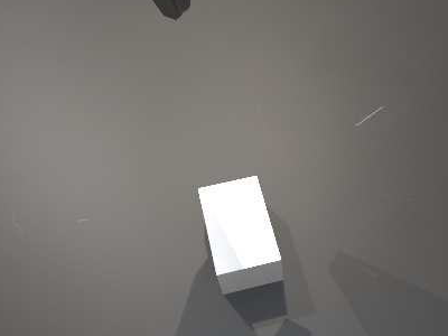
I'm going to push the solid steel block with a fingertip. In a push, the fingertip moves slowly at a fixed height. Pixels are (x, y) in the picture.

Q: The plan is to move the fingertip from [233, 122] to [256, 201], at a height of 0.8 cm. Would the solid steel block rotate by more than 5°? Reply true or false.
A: true
